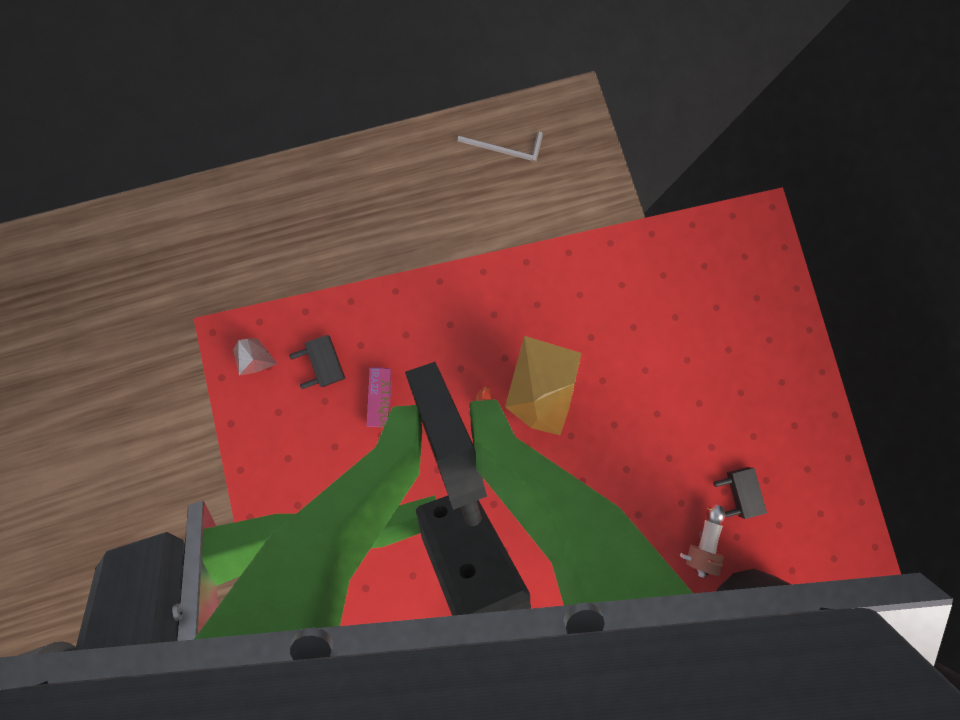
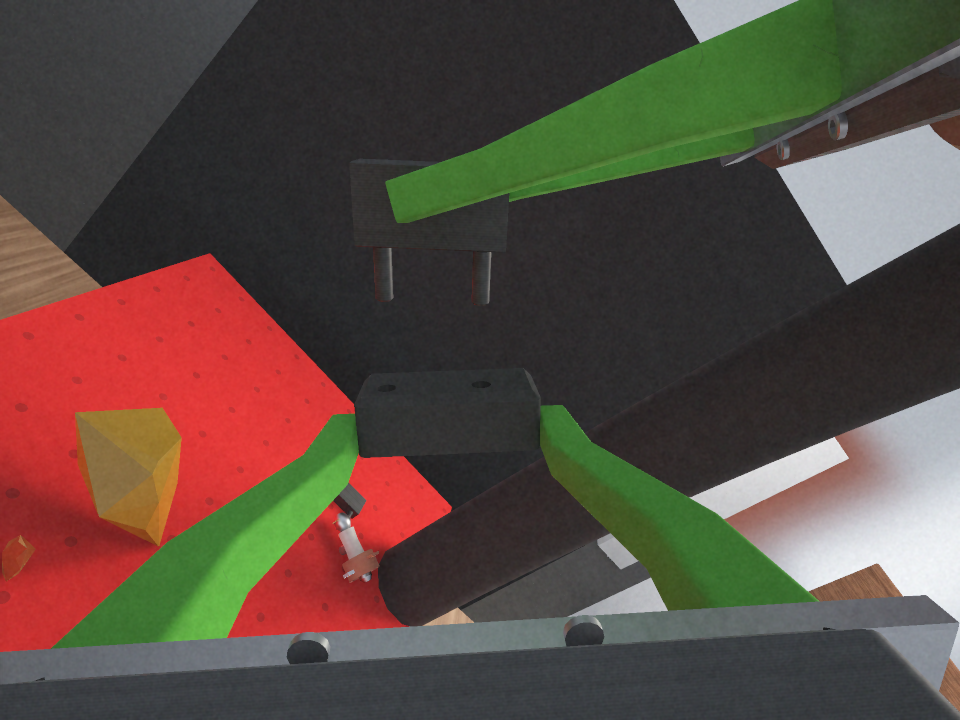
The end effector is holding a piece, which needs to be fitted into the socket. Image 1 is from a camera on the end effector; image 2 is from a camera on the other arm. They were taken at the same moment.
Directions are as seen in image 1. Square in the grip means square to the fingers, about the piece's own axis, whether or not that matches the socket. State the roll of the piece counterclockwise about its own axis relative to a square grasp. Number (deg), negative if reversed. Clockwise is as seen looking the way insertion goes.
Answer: 14
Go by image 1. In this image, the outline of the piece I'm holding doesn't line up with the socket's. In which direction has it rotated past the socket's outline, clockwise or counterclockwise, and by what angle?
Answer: Clockwise, 5°.
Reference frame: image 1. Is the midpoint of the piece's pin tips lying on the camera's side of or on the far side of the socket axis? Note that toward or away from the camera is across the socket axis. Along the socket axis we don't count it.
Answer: Far side
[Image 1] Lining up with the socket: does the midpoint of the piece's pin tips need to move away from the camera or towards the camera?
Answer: Towards
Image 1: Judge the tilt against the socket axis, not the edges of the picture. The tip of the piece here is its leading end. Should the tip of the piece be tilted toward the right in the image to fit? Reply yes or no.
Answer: no
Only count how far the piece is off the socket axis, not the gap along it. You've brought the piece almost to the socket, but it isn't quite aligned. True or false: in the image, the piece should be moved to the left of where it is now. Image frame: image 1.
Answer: True
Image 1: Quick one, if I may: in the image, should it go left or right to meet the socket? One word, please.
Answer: left
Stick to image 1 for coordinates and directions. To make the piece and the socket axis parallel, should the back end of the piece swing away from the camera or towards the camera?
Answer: Away
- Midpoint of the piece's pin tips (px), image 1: (460,487)
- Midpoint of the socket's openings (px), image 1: (453,539)
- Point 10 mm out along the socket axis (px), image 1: (449,519)
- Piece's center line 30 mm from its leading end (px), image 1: (440,420)
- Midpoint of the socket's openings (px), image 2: (434,386)
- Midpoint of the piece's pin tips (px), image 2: (432,301)
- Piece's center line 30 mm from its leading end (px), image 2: (432,188)
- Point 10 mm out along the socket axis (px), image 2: (432,352)
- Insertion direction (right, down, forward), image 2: [0.02, 0.95, 0.32]
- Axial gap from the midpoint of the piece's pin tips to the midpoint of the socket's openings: 23.1 mm
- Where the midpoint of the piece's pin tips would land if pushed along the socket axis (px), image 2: (436,379)
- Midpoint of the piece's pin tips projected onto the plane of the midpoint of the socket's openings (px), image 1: (467,535)
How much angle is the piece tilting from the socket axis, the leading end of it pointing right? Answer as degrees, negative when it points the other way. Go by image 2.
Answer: -3
